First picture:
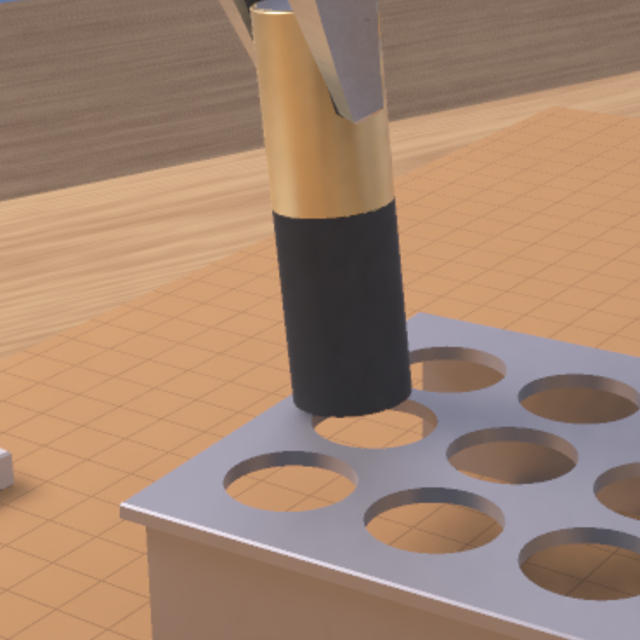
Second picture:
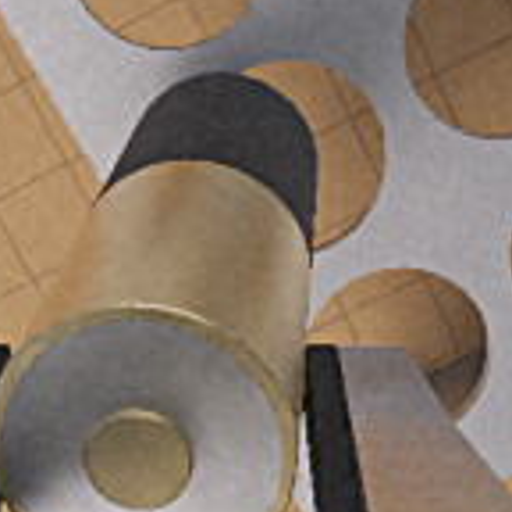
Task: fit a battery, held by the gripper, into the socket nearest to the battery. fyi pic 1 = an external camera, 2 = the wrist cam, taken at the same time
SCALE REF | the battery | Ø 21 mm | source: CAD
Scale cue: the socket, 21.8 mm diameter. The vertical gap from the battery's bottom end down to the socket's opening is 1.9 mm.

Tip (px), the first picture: (352,396)
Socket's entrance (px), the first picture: (374,421)
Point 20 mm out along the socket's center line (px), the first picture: (373,312)
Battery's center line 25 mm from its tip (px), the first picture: (339,260)
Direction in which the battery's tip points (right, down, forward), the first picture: [0.10, 0.95, 0.29]
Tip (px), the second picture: (222,168)
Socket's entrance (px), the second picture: (287,161)
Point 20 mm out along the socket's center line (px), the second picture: (296,206)
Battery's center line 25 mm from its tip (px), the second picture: (201,240)
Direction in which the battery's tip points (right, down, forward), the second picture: [0.12, -0.43, 0.89]
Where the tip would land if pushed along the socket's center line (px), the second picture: (222,164)
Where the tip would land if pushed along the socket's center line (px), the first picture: (352,406)

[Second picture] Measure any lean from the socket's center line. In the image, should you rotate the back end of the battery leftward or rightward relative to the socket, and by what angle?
Rightward, 5°

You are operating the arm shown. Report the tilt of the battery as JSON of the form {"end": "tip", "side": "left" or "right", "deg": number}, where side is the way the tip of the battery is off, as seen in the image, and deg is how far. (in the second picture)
{"end": "tip", "side": "right", "deg": 5}

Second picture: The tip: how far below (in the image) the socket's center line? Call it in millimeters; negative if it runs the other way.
0.4

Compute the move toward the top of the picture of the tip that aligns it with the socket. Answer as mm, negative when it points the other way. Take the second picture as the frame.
0.4

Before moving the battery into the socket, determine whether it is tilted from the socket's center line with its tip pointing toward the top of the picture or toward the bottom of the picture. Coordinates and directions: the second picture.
Up

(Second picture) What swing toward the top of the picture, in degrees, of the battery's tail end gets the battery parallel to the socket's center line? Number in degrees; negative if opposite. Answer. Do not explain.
3
